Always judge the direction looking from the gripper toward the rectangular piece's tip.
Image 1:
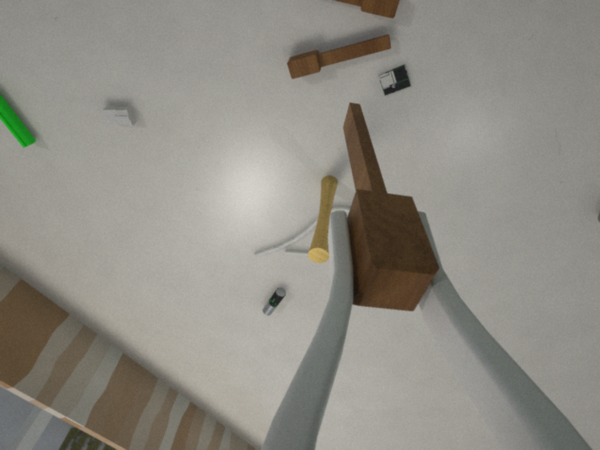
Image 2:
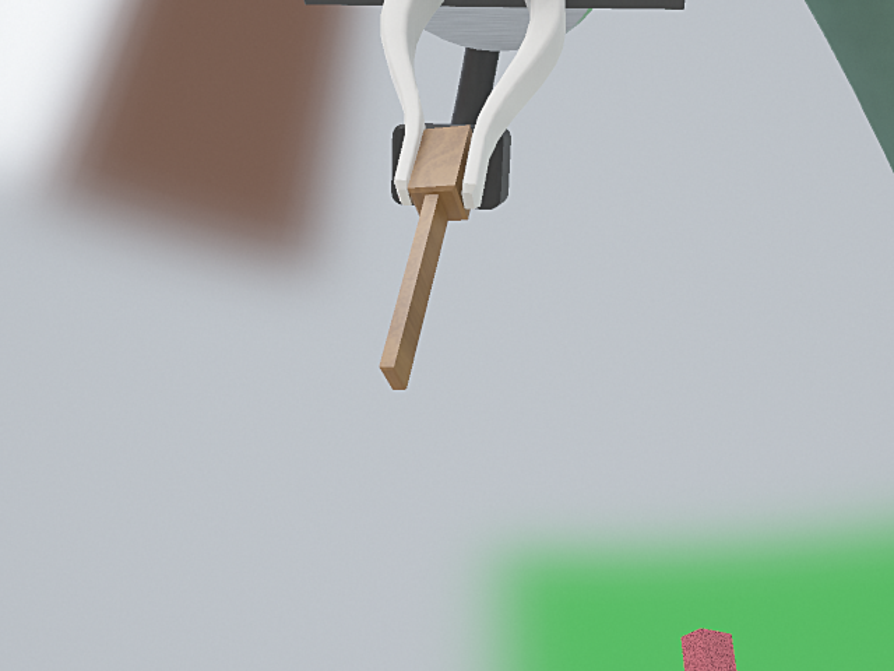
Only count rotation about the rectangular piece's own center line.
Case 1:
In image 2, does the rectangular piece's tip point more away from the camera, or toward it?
Toward
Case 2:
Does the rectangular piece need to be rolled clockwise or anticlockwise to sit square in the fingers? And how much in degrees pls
Anticlockwise, 9°
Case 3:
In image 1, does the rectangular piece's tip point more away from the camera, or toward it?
Away
